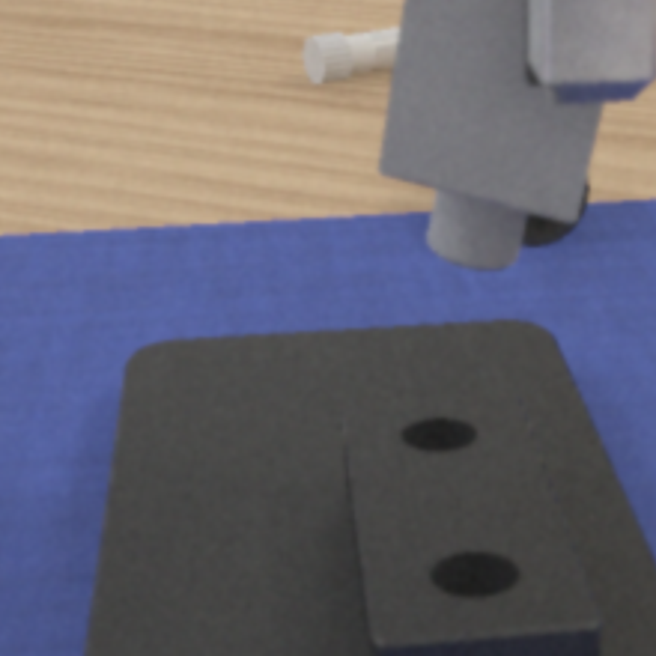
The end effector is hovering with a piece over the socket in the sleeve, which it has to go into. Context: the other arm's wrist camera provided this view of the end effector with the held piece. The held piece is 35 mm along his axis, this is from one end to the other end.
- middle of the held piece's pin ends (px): [489, 199]
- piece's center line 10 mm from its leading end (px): [511, 92]
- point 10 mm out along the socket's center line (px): [452, 410]
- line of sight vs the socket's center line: 62°
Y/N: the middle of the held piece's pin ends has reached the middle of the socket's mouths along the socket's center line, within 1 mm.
no
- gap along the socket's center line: 29.6 mm
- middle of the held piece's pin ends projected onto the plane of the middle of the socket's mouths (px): [493, 477]
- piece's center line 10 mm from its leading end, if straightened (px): [488, 89]
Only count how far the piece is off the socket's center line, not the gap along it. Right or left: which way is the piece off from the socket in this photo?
It's off to the right.
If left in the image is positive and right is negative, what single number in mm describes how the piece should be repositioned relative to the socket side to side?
+4.1 mm
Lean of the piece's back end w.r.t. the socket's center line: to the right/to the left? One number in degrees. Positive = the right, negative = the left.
12
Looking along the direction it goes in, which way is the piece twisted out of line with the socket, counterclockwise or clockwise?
It's twisted 14° clockwise out of line.
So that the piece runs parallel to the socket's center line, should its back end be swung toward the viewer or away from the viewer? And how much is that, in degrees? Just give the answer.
away, 2°
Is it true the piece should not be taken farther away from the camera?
Yes
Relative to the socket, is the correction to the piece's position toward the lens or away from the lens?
Toward the lens
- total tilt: 12°
